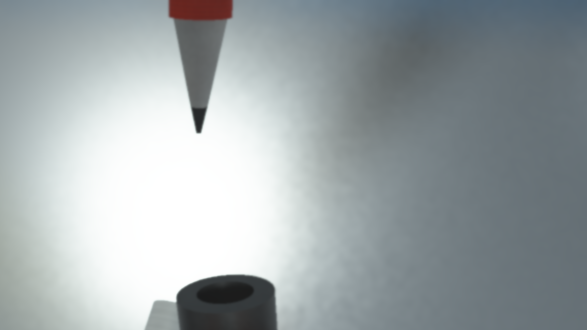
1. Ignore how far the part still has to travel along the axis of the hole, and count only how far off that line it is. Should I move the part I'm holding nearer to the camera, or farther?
I should move it farther.
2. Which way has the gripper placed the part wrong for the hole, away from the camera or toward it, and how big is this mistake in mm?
Toward the camera, 1.7 mm.
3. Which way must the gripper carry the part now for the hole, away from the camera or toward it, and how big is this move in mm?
Away from the camera, 1.7 mm.
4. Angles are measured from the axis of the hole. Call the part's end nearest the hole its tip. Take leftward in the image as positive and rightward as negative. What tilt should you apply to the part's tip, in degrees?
-7°
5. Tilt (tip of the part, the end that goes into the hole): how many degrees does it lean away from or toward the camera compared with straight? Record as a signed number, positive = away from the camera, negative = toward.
6°
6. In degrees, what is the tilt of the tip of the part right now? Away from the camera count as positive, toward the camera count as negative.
+6°
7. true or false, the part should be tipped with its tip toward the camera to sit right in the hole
true
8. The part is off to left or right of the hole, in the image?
Left
